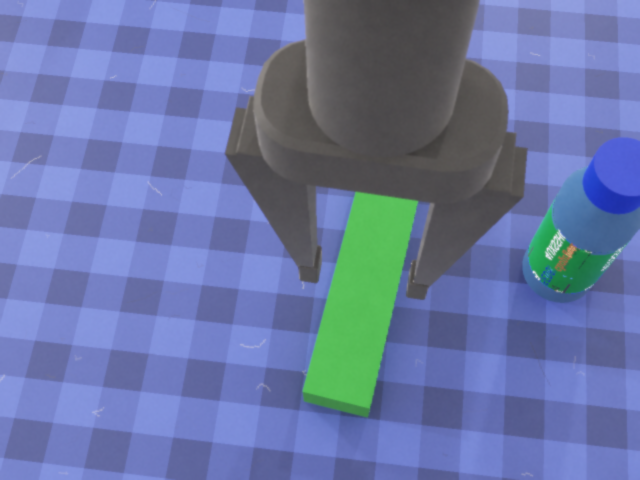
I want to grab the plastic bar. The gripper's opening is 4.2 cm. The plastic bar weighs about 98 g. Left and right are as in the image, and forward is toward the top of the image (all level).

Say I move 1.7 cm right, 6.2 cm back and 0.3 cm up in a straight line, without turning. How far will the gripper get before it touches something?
All the way
